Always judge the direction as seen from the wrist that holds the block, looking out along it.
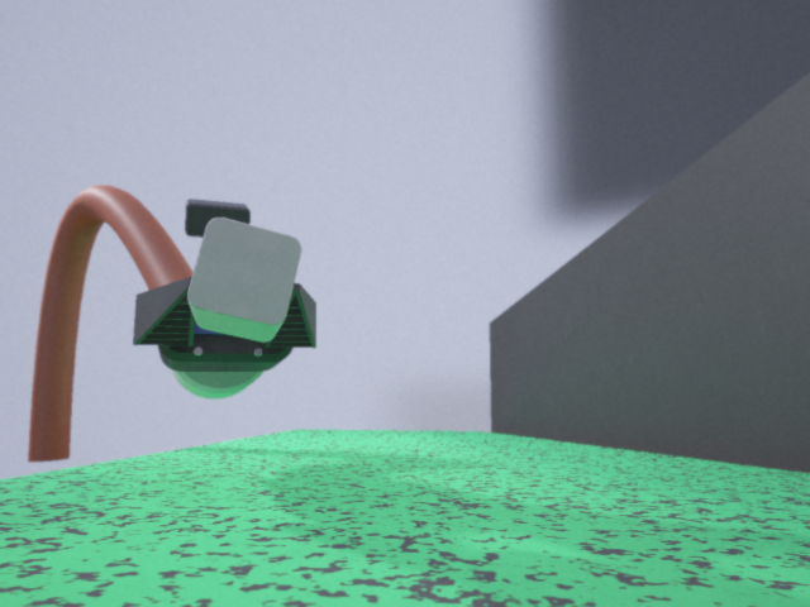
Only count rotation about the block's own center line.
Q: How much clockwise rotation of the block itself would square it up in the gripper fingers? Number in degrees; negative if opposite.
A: +12
